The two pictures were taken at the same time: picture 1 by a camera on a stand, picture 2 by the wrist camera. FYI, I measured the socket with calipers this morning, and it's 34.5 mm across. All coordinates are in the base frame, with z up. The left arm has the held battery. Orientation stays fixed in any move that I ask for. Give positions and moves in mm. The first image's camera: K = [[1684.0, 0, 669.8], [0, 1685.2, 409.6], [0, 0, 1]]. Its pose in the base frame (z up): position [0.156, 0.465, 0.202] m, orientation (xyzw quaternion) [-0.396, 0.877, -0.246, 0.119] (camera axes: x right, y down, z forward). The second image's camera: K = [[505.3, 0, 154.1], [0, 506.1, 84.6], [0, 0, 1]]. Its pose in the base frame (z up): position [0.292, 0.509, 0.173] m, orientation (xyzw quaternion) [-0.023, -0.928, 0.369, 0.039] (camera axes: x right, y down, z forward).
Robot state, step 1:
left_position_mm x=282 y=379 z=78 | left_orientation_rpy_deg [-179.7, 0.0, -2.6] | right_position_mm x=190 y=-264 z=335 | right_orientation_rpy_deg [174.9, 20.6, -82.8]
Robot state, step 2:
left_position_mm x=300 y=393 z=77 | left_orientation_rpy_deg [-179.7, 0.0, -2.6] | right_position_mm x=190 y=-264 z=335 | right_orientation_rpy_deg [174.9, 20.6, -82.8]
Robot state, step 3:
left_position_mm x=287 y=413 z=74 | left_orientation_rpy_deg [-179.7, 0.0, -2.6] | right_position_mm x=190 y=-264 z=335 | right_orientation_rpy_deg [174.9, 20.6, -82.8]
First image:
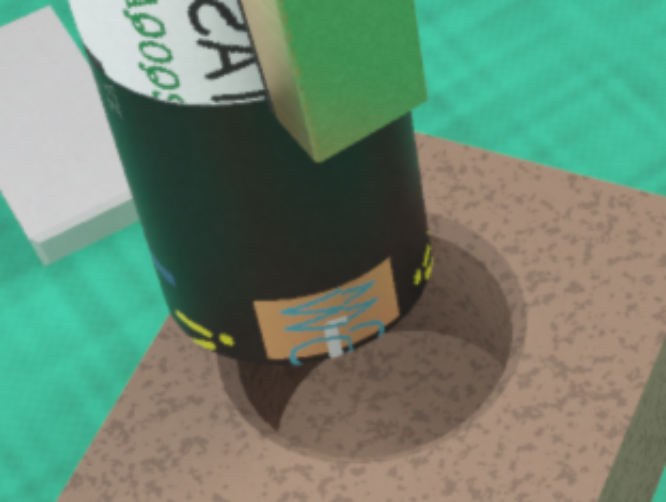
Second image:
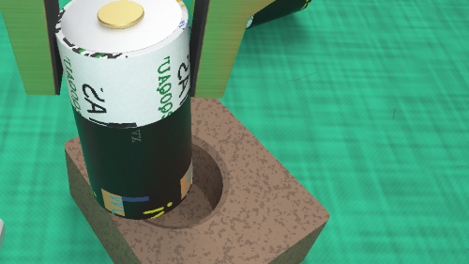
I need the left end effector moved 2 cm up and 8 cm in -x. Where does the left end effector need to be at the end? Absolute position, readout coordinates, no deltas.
x=207 y=413 z=94
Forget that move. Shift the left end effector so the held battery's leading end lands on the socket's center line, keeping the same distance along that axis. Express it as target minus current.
x=-11 y=-3 z=0
